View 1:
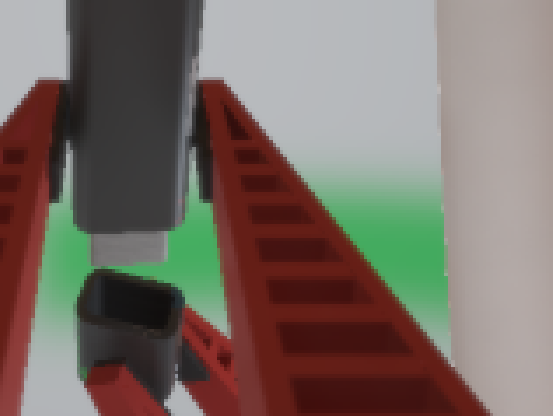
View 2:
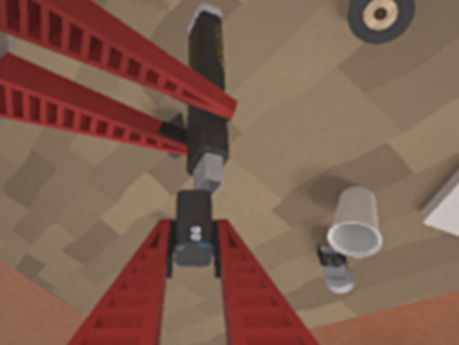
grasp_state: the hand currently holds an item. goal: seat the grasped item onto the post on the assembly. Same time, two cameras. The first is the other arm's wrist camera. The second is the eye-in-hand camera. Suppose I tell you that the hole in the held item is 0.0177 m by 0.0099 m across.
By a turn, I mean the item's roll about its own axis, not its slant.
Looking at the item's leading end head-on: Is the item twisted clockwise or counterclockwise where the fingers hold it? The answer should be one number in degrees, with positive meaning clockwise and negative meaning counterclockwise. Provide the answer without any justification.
-1
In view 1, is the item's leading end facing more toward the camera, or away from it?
toward
